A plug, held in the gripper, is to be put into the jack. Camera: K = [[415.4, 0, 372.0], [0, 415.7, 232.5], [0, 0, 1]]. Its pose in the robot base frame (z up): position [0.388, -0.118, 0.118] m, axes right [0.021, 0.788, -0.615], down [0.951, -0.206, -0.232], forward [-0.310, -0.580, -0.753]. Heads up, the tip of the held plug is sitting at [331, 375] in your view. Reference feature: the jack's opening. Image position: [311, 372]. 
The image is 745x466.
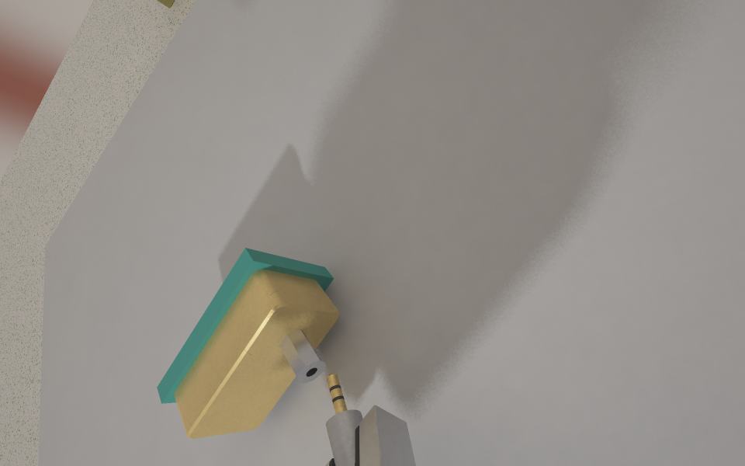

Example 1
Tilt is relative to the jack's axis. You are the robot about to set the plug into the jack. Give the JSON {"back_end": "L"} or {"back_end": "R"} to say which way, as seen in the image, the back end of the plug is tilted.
{"back_end": "L"}
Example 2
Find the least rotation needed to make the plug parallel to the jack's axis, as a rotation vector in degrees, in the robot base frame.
[-7, 8, 11]
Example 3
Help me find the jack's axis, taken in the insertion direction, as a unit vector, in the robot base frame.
[-0.74, -0.68, 0.00]
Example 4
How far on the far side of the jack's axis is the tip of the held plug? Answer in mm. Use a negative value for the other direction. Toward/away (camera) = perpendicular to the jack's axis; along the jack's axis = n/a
-2.8
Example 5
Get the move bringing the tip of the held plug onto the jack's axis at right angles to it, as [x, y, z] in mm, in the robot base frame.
[3.6, -3.9, 0.4]
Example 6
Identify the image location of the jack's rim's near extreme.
[310, 369]
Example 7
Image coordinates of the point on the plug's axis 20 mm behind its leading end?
[349, 440]
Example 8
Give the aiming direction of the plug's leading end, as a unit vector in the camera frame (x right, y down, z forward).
[-0.31, -0.65, 0.70]
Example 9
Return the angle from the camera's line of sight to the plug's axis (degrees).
62°
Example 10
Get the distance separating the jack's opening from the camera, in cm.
14.1 cm
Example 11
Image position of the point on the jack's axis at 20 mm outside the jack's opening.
[343, 425]
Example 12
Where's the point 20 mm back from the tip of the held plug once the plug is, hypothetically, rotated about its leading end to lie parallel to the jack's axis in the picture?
[366, 431]
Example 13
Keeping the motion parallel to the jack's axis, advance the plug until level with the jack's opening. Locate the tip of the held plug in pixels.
[321, 359]
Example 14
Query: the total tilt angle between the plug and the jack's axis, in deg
15°
